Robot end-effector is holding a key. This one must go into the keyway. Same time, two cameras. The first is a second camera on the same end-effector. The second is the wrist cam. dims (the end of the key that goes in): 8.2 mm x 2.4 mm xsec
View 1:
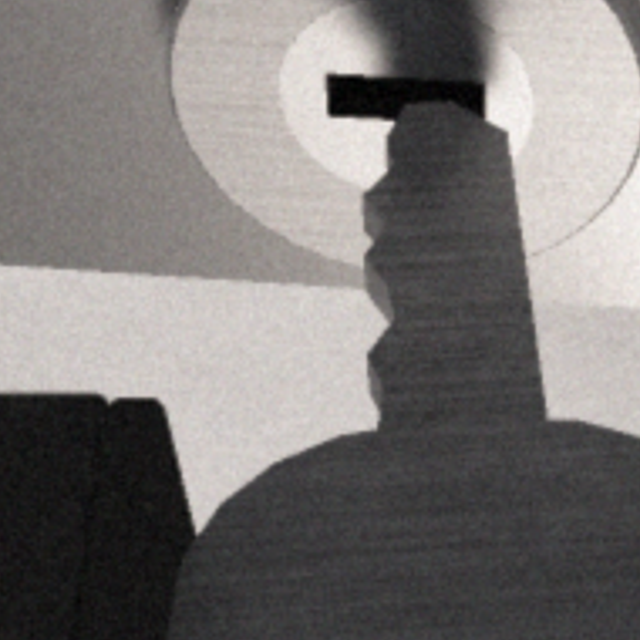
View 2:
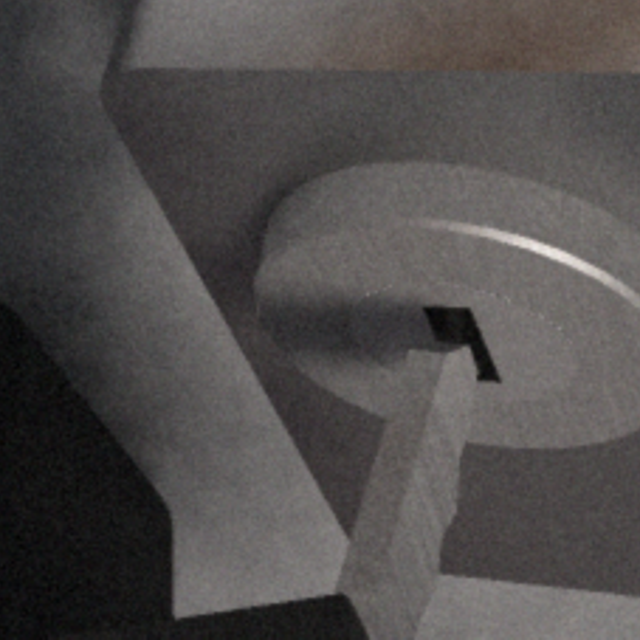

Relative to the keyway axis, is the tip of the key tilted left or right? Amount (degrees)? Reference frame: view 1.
9 degrees left

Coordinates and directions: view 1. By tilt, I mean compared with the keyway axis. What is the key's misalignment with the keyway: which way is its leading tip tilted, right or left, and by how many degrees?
Left, 9 degrees
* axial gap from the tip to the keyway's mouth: 1.6 mm
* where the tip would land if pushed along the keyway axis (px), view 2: [458, 331]

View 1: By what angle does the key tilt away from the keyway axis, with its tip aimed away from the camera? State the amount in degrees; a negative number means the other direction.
5
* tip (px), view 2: [454, 356]
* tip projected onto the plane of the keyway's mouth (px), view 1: [432, 102]
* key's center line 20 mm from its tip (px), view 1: [451, 363]

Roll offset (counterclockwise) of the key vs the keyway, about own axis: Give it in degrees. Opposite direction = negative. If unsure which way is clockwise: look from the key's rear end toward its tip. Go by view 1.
1
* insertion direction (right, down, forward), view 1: [0.08, -0.61, 0.79]
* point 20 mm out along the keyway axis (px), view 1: [356, 354]
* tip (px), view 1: [429, 120]
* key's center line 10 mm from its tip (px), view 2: [414, 497]
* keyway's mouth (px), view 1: [406, 99]
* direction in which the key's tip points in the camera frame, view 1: [-0.09, -0.56, 0.83]
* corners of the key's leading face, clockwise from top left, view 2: [431, 340], [468, 344], [477, 371], [440, 367]
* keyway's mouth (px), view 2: [462, 344]

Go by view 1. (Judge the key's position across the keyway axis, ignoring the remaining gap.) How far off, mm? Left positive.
-1.4 mm

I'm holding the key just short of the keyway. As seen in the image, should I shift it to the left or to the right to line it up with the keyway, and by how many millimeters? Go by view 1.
To the left, 1.4 mm
